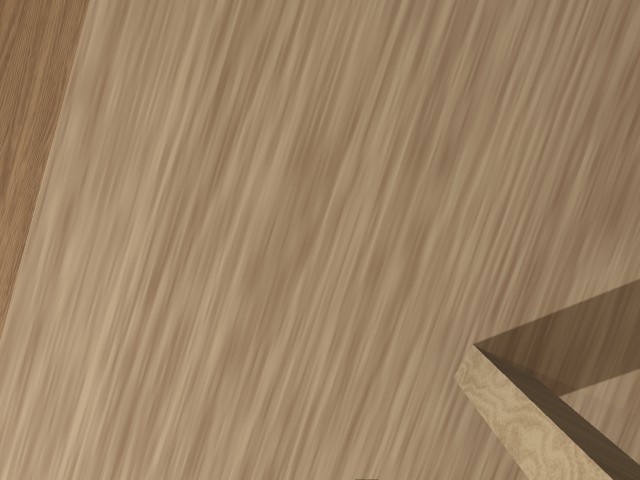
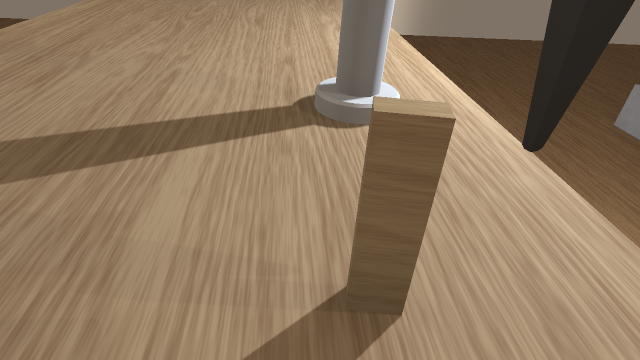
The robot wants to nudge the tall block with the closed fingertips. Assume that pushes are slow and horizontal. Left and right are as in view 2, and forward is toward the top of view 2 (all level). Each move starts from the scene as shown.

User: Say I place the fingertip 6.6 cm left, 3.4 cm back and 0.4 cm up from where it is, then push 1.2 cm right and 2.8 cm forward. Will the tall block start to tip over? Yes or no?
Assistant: Yes

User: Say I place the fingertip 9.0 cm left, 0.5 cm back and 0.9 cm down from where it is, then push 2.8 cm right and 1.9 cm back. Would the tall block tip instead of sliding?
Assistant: Yes.

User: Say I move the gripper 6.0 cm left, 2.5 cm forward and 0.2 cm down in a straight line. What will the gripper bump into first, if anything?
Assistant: Nothing
